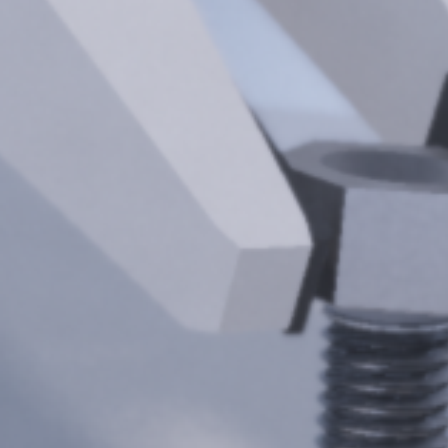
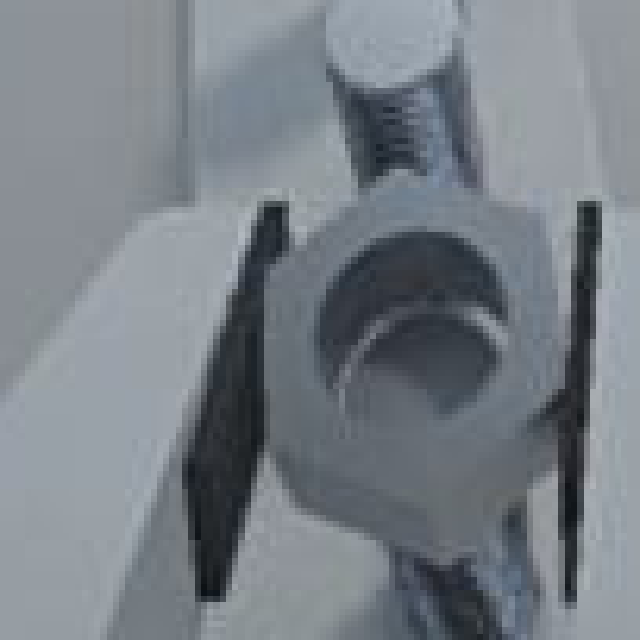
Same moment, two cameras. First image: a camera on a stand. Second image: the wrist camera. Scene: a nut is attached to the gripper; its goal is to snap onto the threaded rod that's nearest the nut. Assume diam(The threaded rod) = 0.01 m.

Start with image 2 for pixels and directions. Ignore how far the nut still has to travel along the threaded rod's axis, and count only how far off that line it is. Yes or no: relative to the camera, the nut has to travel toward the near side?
No
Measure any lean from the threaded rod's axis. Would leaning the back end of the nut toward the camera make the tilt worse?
No
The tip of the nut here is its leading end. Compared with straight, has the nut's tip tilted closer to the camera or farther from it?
Closer to the camera.
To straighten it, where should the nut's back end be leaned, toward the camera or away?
It should be leaned toward the camera.
